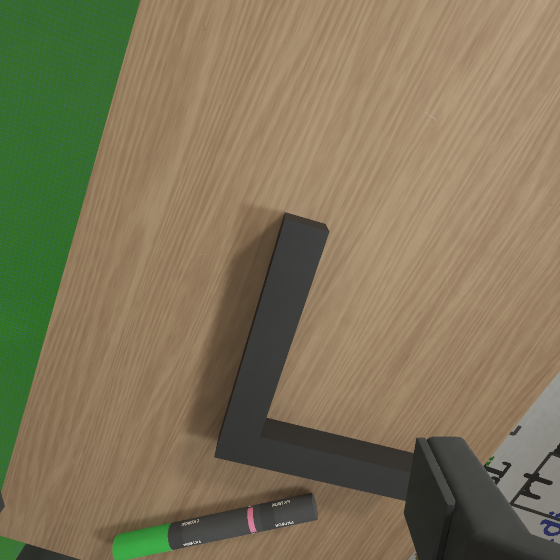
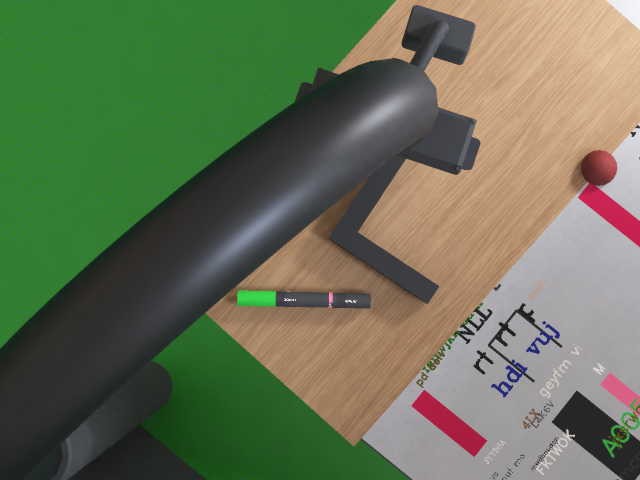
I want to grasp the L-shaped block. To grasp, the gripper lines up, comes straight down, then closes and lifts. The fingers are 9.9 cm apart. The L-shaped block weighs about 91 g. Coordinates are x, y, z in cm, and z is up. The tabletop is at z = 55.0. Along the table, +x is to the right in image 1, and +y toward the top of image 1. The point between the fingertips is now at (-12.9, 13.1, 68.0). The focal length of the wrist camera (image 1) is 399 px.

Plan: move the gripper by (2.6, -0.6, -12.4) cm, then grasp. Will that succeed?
Yes.
